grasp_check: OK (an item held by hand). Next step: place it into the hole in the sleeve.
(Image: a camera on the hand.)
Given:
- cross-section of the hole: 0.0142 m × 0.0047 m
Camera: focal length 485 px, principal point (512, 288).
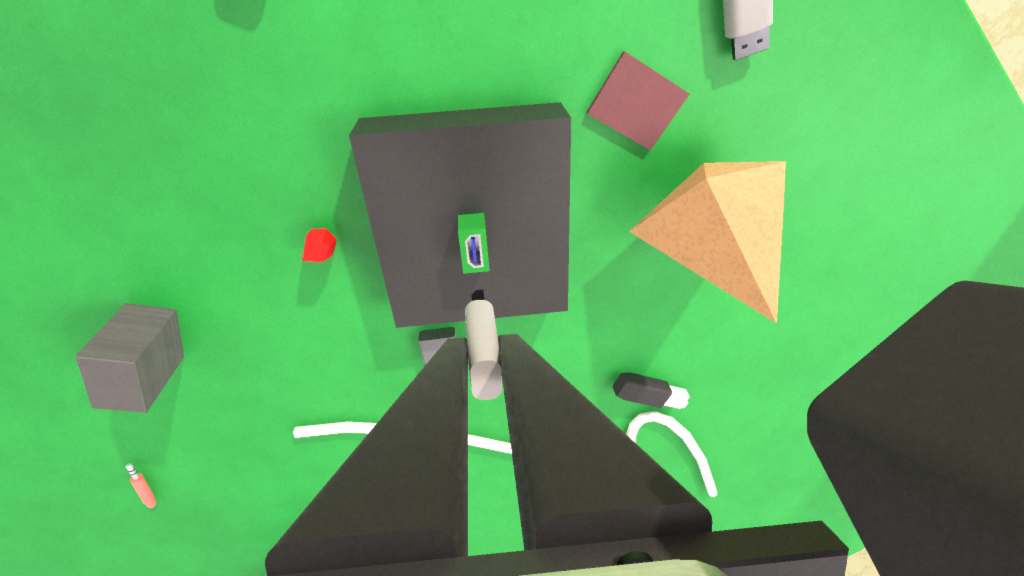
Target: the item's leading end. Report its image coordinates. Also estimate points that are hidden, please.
(478, 304)
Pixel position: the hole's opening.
(474, 251)
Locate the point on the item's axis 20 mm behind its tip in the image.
(481, 338)
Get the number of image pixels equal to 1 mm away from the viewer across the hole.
2.1
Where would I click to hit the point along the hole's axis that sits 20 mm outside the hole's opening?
(475, 277)
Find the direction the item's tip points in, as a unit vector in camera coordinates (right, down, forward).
[-0.12, -0.55, 0.83]
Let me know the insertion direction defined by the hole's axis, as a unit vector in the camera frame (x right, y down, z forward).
[-0.09, -0.57, 0.82]
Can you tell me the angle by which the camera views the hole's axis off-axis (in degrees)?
30
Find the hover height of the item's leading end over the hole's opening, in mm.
29.4
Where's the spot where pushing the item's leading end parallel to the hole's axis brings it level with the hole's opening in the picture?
(475, 263)
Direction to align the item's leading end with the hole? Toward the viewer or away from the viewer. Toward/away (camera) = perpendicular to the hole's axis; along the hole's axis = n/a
toward
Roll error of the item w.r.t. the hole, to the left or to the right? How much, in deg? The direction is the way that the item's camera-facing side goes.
2° right
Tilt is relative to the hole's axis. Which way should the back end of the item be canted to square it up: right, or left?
It should be canted left.
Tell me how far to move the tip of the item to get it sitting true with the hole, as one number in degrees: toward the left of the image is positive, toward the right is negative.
-2°
